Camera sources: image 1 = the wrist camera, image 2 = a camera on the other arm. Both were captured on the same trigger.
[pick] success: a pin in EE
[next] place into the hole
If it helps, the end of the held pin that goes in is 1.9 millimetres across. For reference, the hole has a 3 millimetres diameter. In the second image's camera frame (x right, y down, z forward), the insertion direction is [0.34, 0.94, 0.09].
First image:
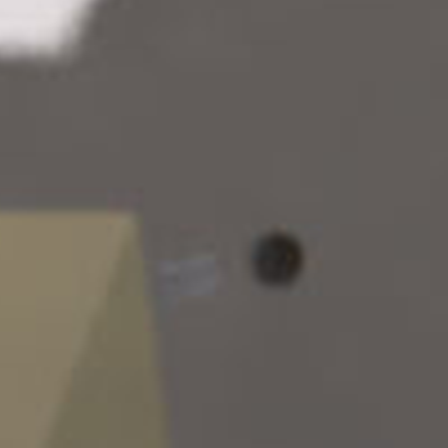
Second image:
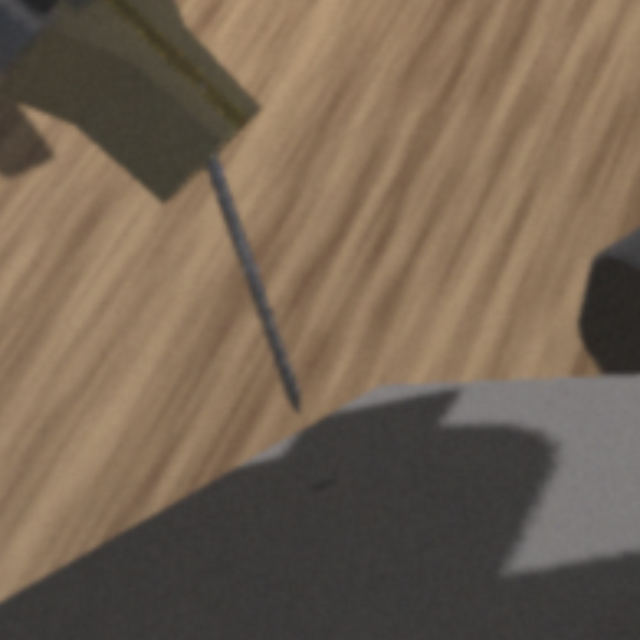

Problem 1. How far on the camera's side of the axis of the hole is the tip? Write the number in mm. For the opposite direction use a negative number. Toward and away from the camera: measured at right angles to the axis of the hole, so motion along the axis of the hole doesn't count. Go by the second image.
0.2
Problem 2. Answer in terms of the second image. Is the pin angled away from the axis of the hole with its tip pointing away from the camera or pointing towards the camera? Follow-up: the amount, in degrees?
0 degrees
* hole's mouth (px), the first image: (276, 260)
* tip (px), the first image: (224, 268)
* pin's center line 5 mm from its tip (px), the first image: (189, 278)
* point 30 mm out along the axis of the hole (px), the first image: (45, 336)
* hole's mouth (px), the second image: (320, 485)
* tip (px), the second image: (299, 414)
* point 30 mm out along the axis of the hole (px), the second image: (234, 241)
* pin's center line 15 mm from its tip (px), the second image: (257, 292)
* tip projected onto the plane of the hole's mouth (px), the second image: (324, 484)
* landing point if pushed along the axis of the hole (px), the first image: (276, 252)
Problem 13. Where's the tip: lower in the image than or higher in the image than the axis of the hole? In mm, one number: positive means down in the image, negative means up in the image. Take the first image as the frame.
-0.5
